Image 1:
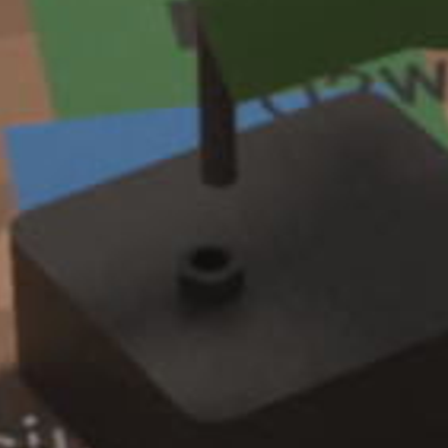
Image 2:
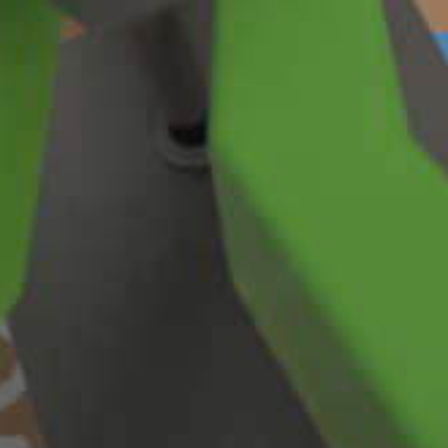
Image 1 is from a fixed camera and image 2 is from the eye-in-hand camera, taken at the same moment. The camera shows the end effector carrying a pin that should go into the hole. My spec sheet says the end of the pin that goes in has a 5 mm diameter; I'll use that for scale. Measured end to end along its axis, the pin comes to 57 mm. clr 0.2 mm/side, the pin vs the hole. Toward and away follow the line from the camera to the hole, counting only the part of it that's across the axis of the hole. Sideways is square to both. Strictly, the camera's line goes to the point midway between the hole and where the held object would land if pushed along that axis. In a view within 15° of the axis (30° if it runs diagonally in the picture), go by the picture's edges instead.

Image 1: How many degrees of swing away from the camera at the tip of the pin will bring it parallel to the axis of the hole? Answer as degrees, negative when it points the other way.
0.0
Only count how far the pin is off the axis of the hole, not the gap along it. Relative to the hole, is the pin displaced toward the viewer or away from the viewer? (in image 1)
Away from the viewer
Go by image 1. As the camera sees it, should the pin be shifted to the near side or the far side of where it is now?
the near side
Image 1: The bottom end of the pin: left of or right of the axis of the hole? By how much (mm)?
1.5 mm right
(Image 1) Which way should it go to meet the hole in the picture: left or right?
Left
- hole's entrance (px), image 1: (210, 259)
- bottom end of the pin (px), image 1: (218, 176)
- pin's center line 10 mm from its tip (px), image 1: (217, 115)
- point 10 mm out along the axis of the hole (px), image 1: (208, 200)
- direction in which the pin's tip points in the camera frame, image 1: [-0.01, 0.82, 0.57]
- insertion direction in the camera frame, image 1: [-0.01, 0.82, 0.57]
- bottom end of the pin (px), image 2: (185, 101)
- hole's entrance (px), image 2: (191, 123)
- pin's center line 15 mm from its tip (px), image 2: (164, 47)
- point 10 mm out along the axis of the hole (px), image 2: (180, 95)
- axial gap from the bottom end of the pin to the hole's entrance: 13.0 mm
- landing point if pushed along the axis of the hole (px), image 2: (199, 137)
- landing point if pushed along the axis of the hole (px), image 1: (220, 254)
